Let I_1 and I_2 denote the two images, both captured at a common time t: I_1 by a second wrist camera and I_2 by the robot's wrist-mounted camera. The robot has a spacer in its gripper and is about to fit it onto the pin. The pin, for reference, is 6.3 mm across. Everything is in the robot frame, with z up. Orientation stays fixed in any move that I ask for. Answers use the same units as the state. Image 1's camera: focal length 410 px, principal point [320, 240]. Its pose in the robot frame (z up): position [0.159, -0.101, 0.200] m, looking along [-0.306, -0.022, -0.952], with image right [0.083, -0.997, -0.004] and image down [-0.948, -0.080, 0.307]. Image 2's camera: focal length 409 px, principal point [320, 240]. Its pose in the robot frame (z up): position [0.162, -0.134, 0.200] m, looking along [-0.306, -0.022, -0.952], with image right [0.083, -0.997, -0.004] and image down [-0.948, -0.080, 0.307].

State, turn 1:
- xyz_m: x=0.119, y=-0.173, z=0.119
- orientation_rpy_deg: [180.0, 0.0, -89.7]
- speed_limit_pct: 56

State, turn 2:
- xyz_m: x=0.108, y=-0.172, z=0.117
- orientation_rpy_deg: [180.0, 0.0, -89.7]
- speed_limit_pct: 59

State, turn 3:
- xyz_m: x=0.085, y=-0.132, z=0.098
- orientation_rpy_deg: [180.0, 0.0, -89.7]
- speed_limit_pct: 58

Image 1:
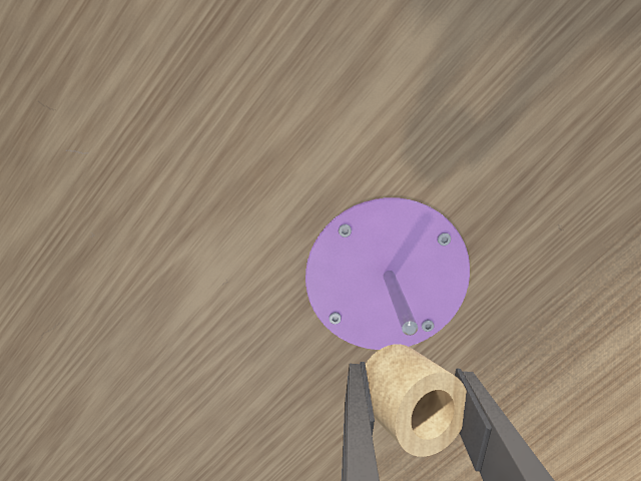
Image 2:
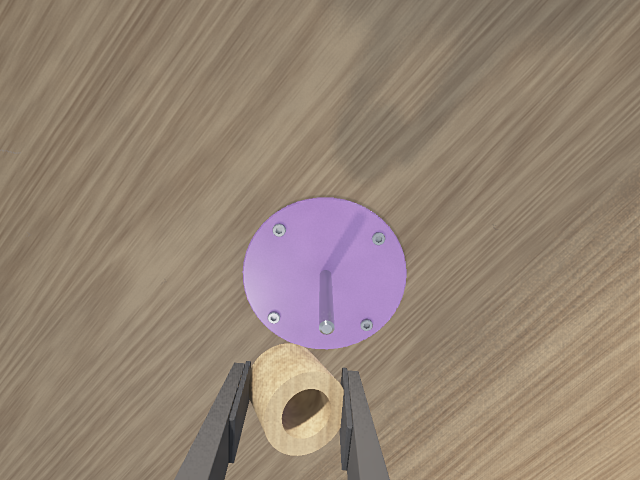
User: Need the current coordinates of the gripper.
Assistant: x=0.085, y=-0.132, z=0.098
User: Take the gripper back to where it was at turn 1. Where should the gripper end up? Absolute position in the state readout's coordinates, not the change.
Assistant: x=0.119, y=-0.173, z=0.119
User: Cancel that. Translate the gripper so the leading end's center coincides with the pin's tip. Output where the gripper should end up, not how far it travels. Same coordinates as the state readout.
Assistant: x=0.082, y=-0.146, z=0.062
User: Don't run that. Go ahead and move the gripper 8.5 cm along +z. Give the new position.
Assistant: x=0.085, y=-0.132, z=0.183
